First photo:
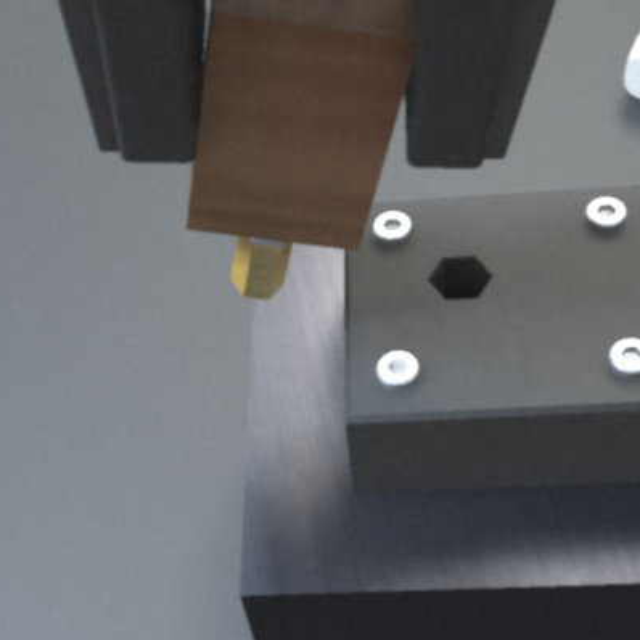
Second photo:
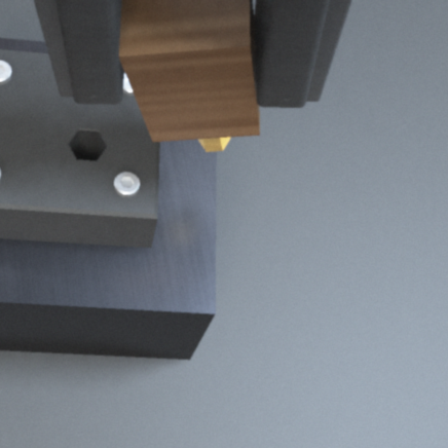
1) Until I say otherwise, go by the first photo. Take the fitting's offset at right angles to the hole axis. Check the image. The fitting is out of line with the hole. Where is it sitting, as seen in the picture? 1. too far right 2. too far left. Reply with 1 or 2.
2
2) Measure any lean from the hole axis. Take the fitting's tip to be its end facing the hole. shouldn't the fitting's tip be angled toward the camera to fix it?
no
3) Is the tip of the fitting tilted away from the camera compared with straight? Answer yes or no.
no
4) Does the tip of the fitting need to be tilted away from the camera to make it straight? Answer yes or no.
yes
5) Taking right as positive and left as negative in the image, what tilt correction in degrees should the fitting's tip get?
15.5°
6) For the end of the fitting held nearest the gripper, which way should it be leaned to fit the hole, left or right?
left
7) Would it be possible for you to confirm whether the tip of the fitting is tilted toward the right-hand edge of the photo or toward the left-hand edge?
It is tilted toward the left-hand edge.
